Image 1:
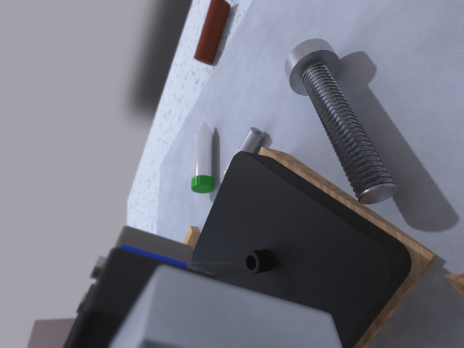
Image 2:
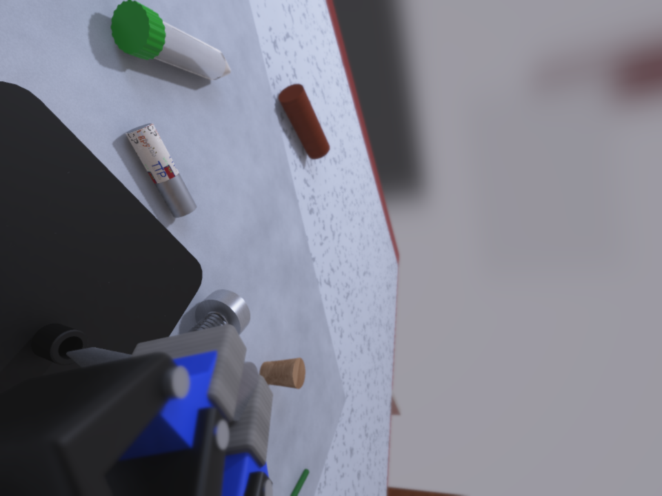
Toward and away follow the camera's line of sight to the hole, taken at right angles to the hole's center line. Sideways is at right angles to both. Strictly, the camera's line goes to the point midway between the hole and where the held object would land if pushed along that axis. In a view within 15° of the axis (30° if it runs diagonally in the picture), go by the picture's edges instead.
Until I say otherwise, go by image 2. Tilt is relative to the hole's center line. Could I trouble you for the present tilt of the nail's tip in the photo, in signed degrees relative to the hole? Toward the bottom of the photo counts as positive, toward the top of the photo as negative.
+6°
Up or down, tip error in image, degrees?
Down 6°
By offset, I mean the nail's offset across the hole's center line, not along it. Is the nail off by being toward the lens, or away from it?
Toward the lens, 2.2 mm.
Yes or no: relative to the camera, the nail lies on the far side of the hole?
No
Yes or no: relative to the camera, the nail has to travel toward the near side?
No
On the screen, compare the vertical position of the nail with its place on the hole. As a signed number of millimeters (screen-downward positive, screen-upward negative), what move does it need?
-1.6 mm
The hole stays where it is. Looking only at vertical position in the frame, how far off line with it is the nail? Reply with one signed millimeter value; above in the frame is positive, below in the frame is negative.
-1.6 mm
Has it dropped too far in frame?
Yes
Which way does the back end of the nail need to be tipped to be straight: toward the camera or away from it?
The back end needs to be tipped toward the camera.
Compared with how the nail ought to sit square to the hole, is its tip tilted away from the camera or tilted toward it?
Toward it
